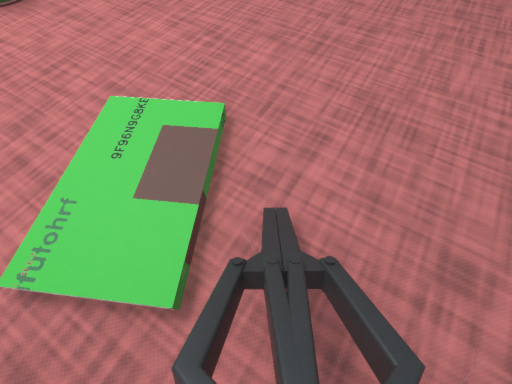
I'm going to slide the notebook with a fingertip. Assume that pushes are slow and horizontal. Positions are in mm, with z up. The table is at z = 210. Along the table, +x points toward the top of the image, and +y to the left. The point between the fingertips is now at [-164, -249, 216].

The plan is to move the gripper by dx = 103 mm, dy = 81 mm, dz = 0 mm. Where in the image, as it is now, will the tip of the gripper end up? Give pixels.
[176, 106]

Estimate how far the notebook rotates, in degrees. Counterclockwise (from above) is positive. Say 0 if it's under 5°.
27
